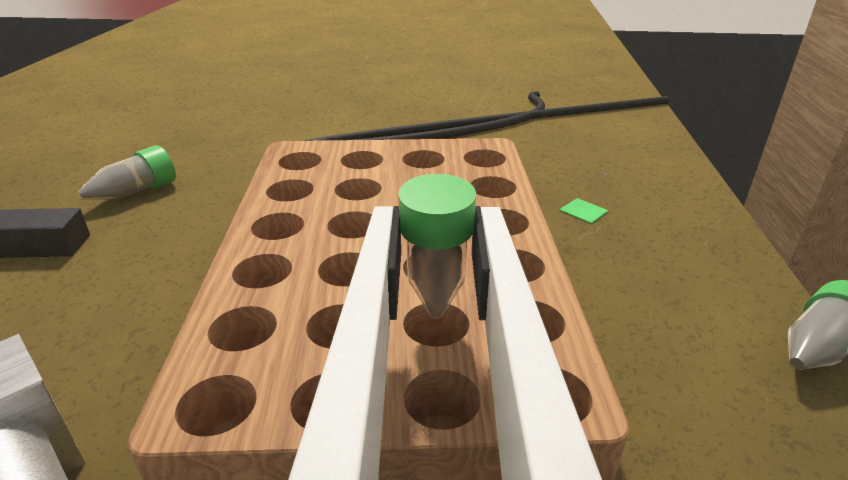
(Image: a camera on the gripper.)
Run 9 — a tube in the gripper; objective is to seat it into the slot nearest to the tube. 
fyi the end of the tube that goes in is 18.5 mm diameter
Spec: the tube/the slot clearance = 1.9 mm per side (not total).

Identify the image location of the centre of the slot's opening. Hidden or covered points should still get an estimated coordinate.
(436, 323)

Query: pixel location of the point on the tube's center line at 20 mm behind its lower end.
(436, 267)

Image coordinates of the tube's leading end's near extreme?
(436, 318)

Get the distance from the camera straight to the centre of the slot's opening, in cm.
19.4 cm

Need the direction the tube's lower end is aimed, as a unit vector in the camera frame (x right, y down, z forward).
[0.01, 0.81, 0.59]

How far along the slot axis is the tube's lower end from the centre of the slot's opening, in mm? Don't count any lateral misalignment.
3.0 mm

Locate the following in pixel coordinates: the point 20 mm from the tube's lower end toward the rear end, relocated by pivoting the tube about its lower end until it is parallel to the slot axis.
(436, 265)

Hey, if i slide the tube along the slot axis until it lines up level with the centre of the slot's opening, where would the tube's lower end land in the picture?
(436, 320)

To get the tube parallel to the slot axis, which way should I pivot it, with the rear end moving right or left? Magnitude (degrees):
0°

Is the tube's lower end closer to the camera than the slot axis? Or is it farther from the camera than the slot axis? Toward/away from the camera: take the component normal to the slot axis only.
farther

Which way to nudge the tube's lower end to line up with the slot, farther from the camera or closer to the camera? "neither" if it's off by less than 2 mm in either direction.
neither

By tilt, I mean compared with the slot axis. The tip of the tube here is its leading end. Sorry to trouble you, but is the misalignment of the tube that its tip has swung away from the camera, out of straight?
Yes

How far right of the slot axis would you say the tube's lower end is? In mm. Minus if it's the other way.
-0.1
